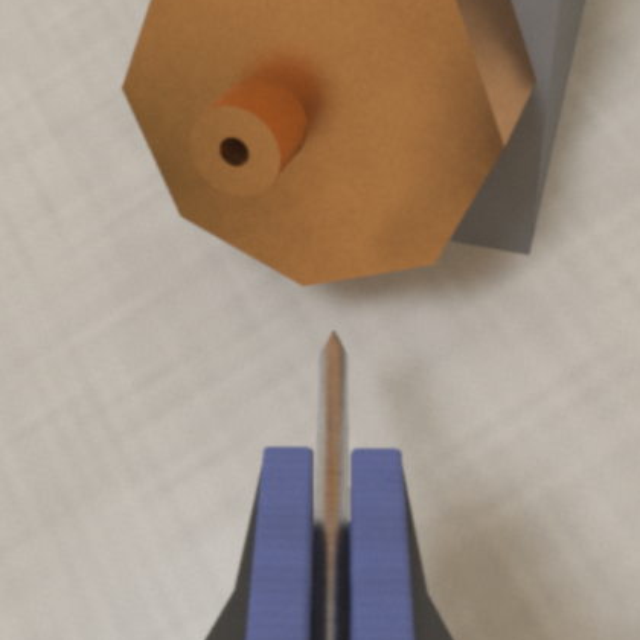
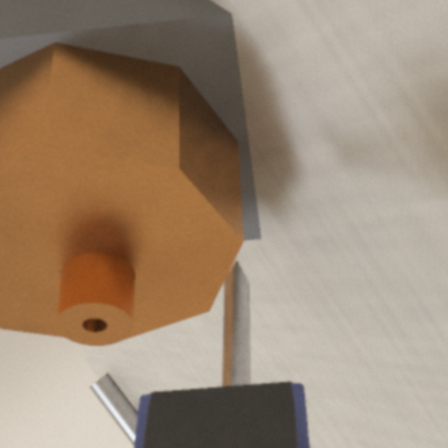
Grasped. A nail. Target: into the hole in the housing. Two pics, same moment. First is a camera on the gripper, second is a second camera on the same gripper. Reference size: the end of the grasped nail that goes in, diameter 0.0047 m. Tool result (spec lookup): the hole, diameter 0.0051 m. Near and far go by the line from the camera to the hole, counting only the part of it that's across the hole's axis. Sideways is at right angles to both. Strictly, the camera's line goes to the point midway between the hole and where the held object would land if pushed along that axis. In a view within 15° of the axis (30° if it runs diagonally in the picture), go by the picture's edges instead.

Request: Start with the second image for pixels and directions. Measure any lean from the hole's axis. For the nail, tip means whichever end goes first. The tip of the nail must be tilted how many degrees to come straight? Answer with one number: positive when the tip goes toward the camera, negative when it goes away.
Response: +18°

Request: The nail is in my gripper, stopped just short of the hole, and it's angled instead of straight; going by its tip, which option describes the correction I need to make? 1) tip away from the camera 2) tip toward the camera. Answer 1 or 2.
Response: 2

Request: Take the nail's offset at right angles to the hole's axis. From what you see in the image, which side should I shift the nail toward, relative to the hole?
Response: The left

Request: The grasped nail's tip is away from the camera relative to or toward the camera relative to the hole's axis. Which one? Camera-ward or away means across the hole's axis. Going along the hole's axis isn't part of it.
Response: toward

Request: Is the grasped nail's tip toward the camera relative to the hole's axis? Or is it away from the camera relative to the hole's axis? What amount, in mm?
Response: toward, 21.5 mm
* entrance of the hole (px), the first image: [234, 151]
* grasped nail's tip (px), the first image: [333, 332]
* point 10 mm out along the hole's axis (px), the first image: [207, 179]
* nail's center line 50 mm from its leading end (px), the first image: [331, 561]
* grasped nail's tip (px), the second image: [236, 262]
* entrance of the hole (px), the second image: [94, 325]
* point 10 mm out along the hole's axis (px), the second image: [91, 369]
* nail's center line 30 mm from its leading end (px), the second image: [236, 370]
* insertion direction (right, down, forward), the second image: [-0.02, -0.74, 0.67]
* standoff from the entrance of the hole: 0.3 mm
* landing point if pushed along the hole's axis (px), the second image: [236, 261]
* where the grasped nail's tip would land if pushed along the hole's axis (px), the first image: [334, 331]

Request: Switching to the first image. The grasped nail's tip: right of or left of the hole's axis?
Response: right

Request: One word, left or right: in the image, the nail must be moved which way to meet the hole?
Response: left
